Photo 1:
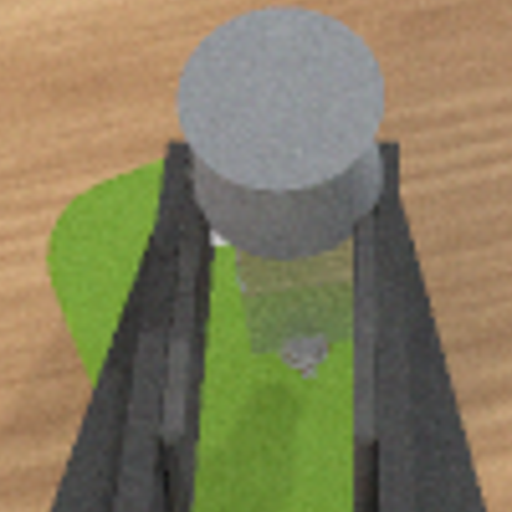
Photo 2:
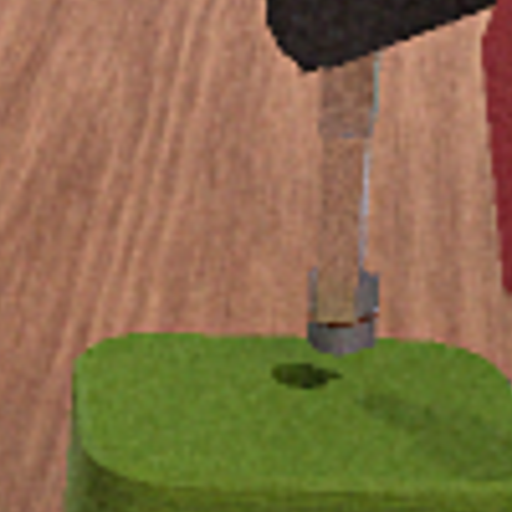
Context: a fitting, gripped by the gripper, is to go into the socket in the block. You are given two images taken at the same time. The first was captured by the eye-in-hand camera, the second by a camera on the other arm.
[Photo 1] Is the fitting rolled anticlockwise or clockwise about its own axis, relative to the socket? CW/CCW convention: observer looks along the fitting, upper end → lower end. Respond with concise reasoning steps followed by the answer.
Across its lower end, its midline runs from [275, 347] to [330, 338]
Matched to the socket, that would run from [277, 353] to [328, 332]
So it's rolled about 14° clockwise
Answer: clockwise
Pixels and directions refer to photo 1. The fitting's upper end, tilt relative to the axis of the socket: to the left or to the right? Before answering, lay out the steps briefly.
Lower end at [303, 342]
50 mm back along its center line: [287, 166]
If it were straight, that would be at [312, 196]
The difference has a component of 25.7 px to the left
At about 11.73 px/mm, that's 25.7 / 11.73 = 2.2 mm
Its upper end leans asin(2.2 / 50) = 3° that way, so its lower end points to the right
Answer: left
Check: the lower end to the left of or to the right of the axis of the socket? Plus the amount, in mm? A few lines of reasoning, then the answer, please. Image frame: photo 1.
Lower end at [303, 342], socket at [302, 323]
Gap along the axis ≈ 4.8 mm
Pushed straight in, it lands at [302, 353]
Its miss has a component of 0.0 px to the left
Scale that way ≈ 8.77 px/mm
Offset = 0.0 / 8.77 = 0.0 mm
Answer: 0.0 mm
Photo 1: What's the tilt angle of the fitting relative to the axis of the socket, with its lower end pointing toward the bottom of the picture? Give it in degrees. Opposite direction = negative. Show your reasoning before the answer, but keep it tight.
Lower end at [303, 342]
50 mm back along its center line: [287, 166]
If it were straight, that would be at [312, 196]
The difference has a component of 29.9 px toward the top of the picture
At about 11.06 px/mm, that's 29.9 / 11.06 = 2.7 mm
Its upper end leans asin(2.7 / 50) = 3° that way, so its lower end points toward the bottom of the picture
Answer: 3
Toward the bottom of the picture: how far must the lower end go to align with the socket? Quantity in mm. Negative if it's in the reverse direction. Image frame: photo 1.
-3.5
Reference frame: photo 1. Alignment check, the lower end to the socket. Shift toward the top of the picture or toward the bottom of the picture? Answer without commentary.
up
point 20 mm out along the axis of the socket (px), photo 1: [305, 273]
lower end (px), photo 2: [336, 342]
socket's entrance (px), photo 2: [301, 375]
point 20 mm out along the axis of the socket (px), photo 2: [320, 208]
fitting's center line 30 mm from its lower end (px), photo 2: [350, 83]
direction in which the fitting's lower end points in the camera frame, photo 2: [0.07, 0.89, 0.46]
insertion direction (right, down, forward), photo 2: [0.00, 0.89, 0.45]
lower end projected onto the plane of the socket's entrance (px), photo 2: [331, 381]
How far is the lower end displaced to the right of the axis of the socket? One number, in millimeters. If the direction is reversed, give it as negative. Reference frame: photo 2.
3.4
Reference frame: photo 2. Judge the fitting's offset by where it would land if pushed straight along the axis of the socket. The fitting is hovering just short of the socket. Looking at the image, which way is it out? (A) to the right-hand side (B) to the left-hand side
A
